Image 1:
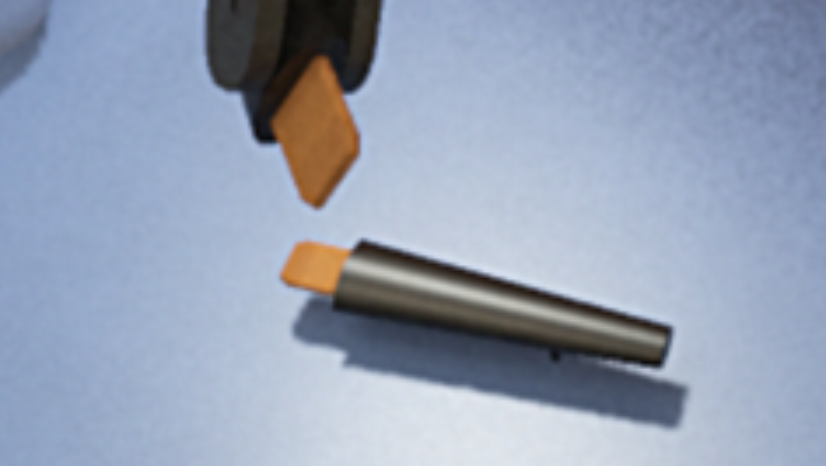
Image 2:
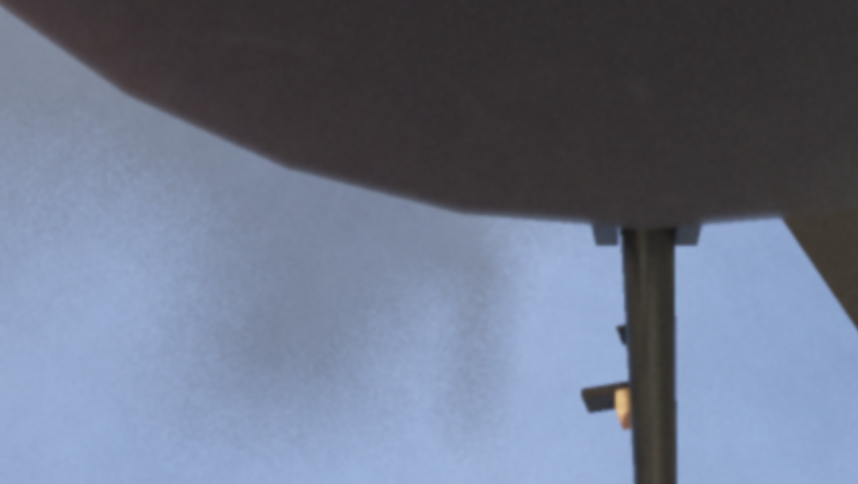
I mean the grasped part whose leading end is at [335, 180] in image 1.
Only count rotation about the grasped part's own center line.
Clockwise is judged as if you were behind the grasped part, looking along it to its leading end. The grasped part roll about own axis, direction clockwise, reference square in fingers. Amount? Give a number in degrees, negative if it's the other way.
-13.2
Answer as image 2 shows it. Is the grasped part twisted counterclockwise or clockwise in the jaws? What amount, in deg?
13.2 degrees counterclockwise
